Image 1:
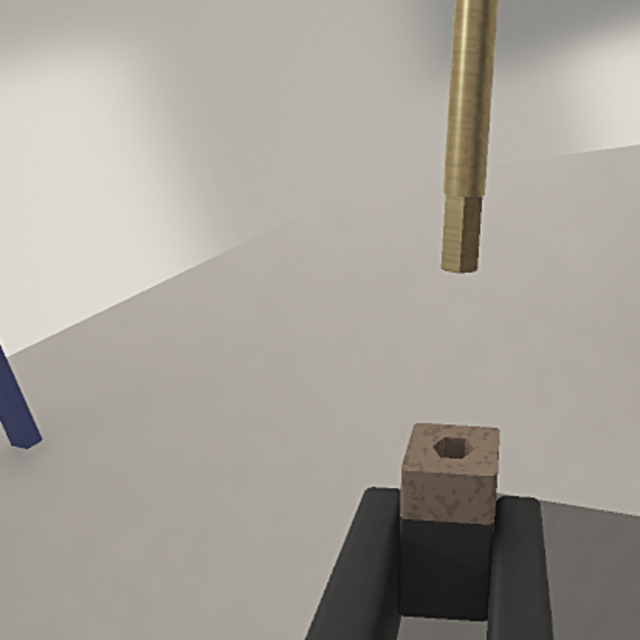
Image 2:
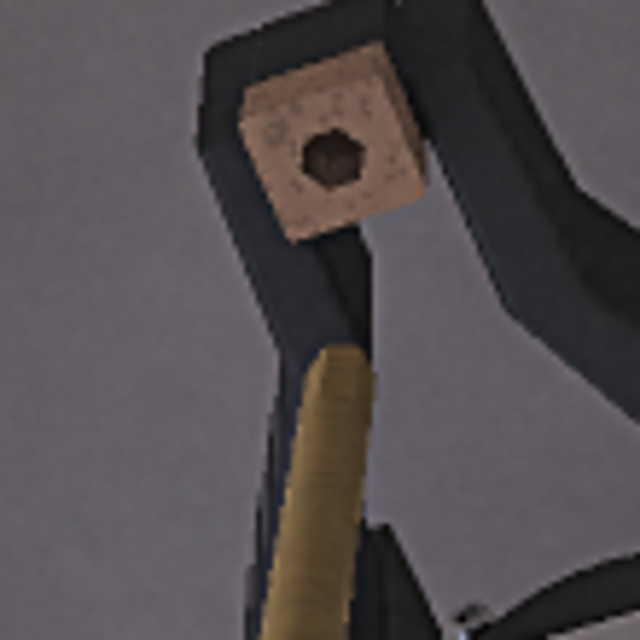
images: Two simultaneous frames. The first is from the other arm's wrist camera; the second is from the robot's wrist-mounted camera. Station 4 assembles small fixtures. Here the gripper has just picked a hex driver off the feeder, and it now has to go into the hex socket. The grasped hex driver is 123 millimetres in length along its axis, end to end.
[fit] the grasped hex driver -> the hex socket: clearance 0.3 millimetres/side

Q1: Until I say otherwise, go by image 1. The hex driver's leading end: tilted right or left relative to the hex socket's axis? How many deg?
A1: 1 degree left
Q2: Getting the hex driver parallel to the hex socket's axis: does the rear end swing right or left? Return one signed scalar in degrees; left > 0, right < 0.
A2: 1
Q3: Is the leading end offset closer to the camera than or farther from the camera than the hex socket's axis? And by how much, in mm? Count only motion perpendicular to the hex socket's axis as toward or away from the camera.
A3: 6 mm closer
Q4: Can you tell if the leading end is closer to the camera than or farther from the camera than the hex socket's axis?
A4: closer
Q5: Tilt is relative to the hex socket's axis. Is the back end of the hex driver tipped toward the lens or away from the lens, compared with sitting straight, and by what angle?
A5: Away from the lens, 4°
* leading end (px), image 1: [459, 269]
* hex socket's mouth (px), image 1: [453, 447]
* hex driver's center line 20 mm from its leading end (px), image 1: [469, 116]
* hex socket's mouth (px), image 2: [332, 159]
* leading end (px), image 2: [342, 372]
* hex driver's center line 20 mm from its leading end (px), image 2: [325, 487]
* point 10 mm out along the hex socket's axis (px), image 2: [326, 207]
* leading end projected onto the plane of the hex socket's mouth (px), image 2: [359, 214]
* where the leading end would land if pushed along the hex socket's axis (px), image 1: [450, 471]
